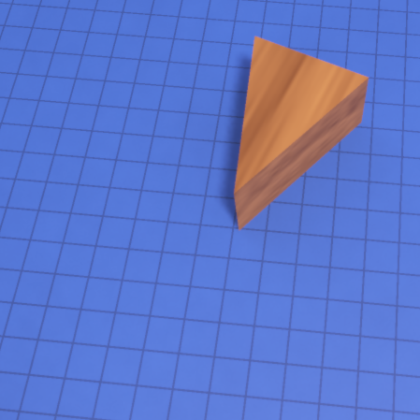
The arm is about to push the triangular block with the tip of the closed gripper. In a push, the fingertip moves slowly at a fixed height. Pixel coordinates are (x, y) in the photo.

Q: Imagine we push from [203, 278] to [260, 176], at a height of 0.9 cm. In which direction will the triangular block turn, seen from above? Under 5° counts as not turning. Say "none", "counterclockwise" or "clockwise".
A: none
